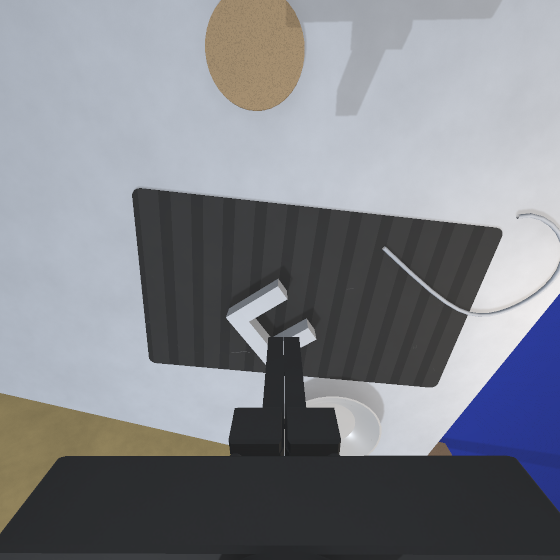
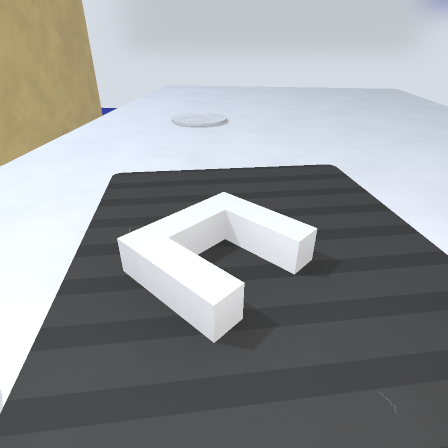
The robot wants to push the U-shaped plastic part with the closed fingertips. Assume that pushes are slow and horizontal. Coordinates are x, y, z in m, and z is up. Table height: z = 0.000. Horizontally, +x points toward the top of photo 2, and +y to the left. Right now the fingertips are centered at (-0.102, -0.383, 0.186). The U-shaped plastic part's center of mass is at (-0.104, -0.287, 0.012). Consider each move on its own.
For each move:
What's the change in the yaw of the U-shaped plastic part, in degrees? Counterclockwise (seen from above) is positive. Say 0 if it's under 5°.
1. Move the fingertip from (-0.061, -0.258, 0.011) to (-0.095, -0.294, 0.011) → -26
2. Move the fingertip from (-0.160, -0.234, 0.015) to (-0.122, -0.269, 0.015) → 0
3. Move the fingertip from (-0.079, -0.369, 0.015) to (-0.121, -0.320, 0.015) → -30
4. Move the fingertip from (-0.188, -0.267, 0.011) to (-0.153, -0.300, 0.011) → 19
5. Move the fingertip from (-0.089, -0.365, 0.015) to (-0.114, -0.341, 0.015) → -18
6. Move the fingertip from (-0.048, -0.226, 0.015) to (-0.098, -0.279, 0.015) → 0
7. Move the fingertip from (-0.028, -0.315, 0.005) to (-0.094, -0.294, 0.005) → 0
